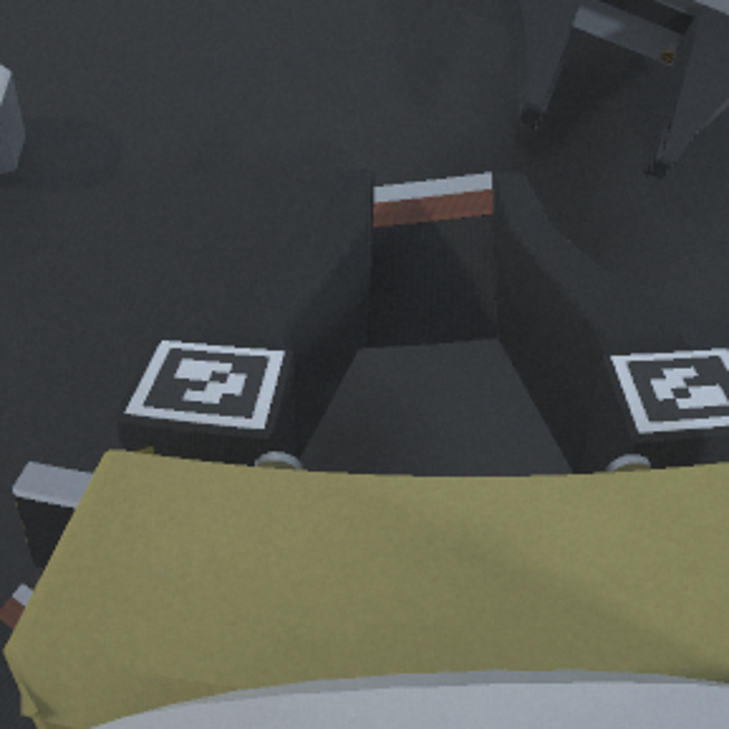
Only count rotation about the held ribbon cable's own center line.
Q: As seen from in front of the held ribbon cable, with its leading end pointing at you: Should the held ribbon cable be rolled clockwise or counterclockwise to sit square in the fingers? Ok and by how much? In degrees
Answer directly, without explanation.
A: counterclockwise, 15°
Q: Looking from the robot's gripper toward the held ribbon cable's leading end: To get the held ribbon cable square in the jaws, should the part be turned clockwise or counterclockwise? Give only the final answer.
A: clockwise
